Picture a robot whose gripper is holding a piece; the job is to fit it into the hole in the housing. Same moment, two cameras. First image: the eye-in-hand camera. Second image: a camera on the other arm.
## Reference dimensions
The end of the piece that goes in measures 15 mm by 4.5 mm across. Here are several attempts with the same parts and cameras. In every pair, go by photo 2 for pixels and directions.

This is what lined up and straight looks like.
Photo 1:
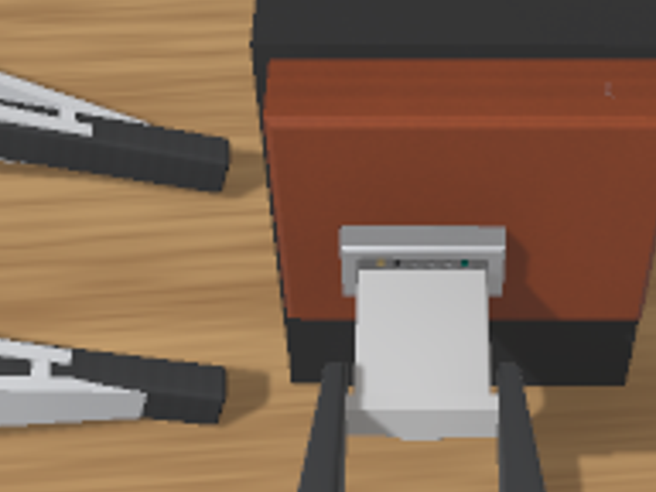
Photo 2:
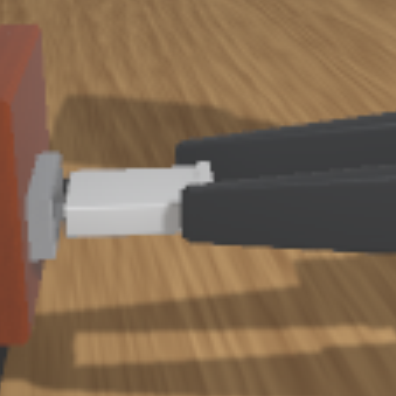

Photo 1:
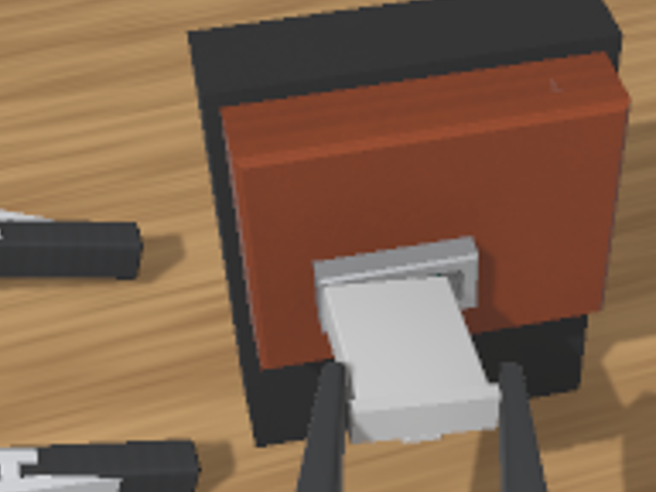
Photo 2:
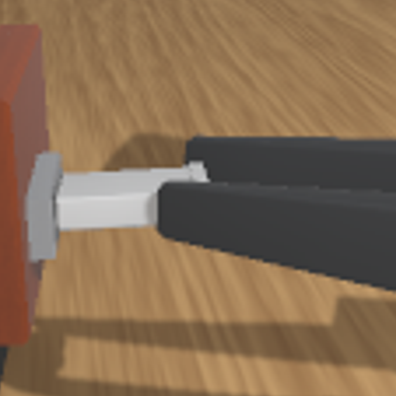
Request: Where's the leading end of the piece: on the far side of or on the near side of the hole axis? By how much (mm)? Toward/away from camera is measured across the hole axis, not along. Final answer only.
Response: 2.2 mm to the near side
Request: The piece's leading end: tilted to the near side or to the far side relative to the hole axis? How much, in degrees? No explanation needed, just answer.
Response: 0°
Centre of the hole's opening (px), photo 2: (58, 203)
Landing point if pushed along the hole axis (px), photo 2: (57, 201)

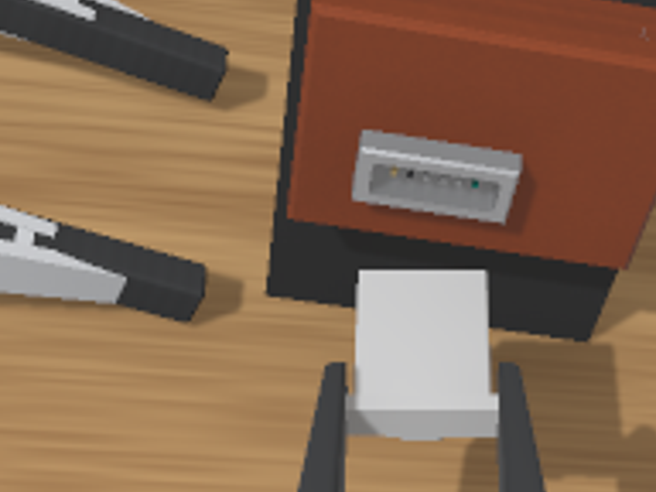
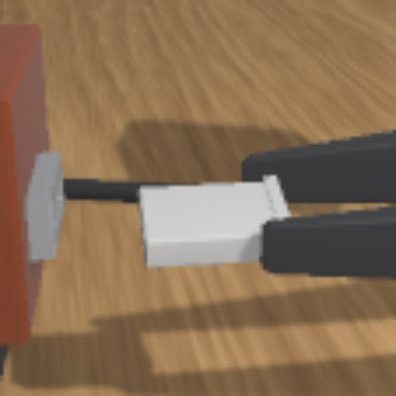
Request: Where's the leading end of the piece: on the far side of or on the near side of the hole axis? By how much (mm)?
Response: 1.3 mm to the far side
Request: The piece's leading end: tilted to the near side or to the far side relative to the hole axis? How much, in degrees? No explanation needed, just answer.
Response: 3° to the near side
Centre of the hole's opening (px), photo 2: (58, 203)
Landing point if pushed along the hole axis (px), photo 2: (60, 229)

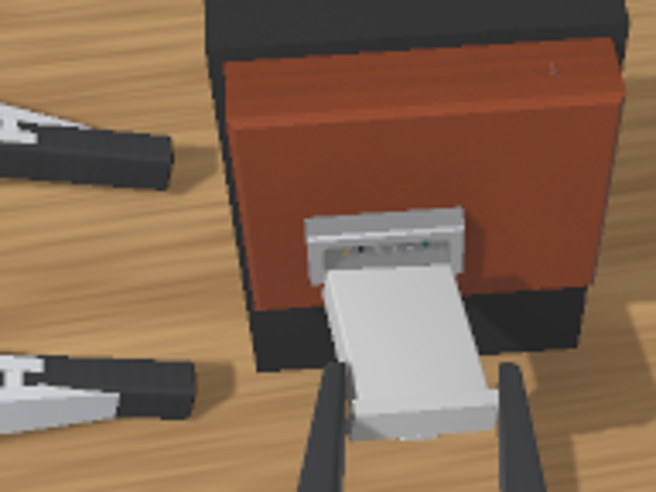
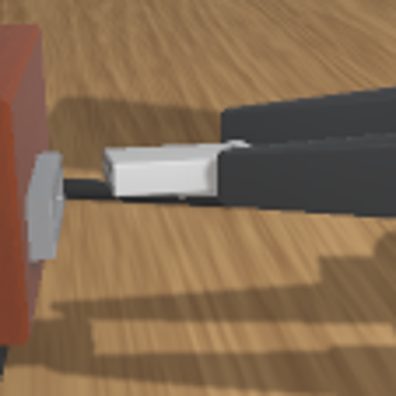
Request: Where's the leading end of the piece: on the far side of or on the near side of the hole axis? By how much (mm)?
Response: 2.1 mm to the near side
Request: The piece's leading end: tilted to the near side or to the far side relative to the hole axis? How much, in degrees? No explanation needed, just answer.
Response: 7° to the near side
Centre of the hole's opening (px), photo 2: (58, 203)
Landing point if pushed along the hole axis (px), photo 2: (56, 174)
